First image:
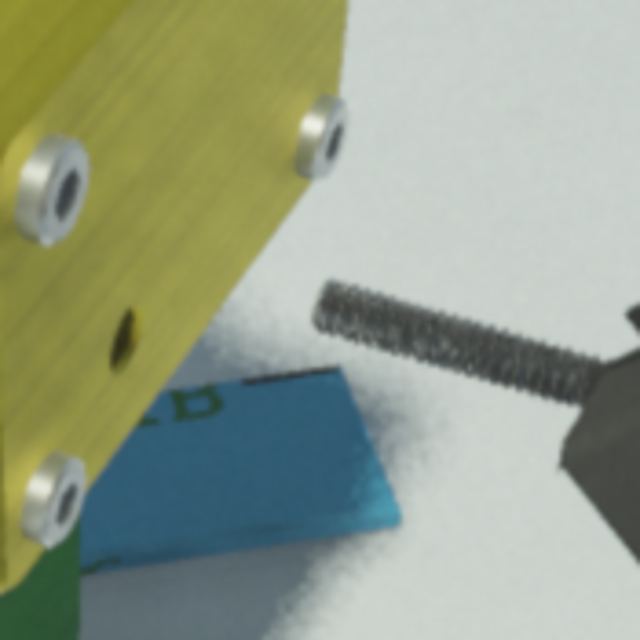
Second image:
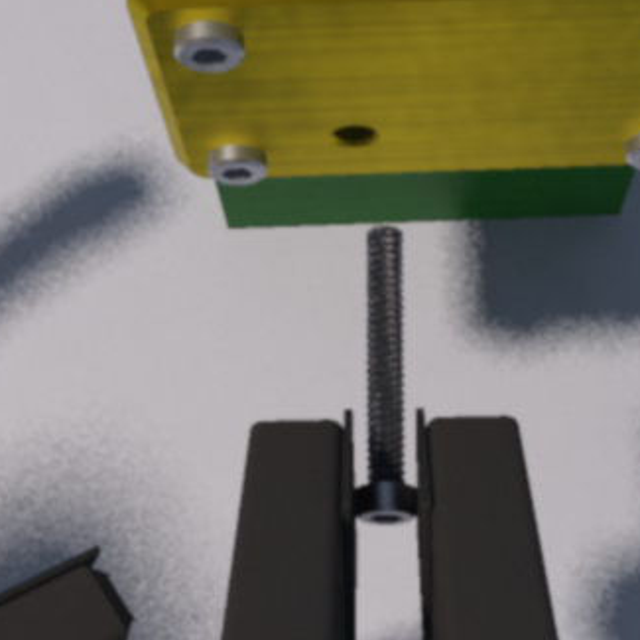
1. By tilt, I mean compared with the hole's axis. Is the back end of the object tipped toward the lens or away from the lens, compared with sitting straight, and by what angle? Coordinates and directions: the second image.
Toward the lens, 3°
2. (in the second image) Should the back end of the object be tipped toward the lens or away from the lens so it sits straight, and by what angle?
Away from the lens, 3°
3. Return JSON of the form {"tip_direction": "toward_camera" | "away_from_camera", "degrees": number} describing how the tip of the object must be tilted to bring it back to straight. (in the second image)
{"tip_direction": "toward_camera", "degrees": 3}
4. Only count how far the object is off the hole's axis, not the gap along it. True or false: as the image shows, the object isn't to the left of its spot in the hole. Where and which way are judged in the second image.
True
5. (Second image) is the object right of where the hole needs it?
yes
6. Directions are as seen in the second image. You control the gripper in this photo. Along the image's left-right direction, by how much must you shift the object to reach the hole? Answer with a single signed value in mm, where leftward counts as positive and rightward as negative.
+2.1 mm
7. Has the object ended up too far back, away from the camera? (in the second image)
No
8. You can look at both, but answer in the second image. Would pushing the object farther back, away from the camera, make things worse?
No
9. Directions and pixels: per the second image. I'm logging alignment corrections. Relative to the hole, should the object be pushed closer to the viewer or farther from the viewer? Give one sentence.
It should be pushed farther from the viewer.
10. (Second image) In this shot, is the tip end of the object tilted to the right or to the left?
It's tilted to the right.
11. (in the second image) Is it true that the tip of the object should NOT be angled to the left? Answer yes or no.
no
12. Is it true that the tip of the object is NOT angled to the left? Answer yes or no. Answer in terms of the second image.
yes
